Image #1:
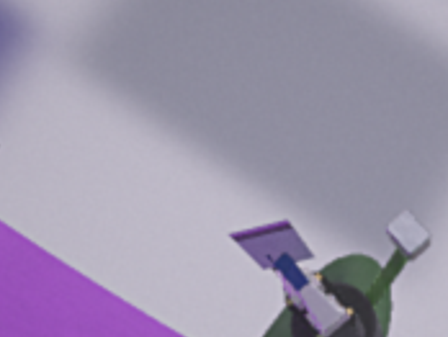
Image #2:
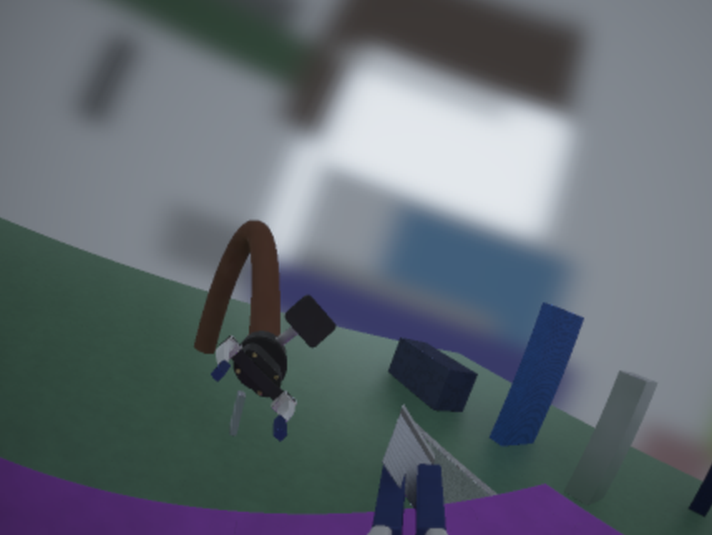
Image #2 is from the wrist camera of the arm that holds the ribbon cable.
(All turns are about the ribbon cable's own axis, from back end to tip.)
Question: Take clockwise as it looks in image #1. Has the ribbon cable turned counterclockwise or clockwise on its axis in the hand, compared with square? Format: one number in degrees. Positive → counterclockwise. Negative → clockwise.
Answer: -31.0
